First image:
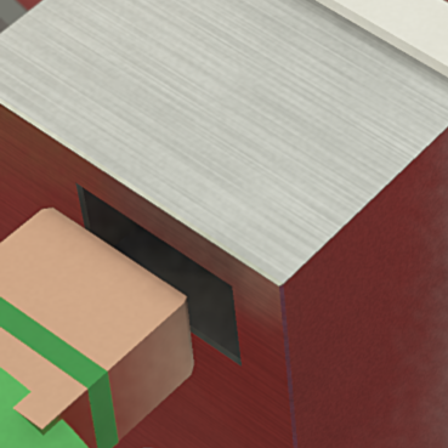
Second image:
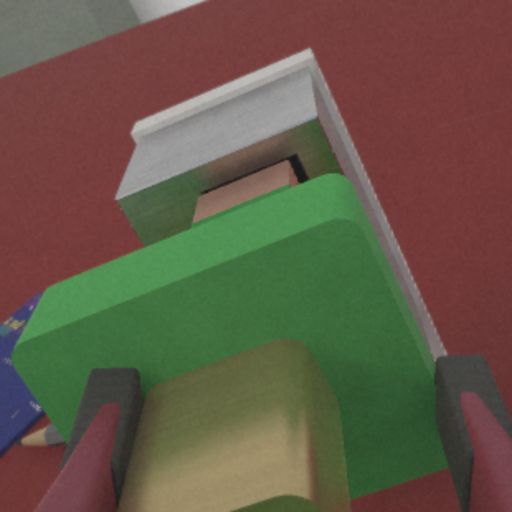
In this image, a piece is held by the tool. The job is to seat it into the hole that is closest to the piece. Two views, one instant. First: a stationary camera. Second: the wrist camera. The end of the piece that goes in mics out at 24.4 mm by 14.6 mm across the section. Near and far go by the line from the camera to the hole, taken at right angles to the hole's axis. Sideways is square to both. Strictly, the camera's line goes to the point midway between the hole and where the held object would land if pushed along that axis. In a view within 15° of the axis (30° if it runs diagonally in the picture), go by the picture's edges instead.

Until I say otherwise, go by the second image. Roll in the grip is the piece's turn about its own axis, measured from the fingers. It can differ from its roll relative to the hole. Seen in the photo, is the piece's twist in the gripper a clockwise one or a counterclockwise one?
It's a counterclockwise twist.
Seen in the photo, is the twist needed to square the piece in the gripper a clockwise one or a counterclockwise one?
It's a clockwise twist.
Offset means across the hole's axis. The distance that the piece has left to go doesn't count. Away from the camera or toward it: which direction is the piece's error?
Toward the camera.
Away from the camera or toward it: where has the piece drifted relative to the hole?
Toward it
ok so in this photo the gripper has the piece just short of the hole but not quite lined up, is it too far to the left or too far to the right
too far to the left
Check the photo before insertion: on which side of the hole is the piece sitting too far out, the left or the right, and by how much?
The left, 1.7 mm
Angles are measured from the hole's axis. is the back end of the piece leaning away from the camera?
no
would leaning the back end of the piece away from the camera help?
yes
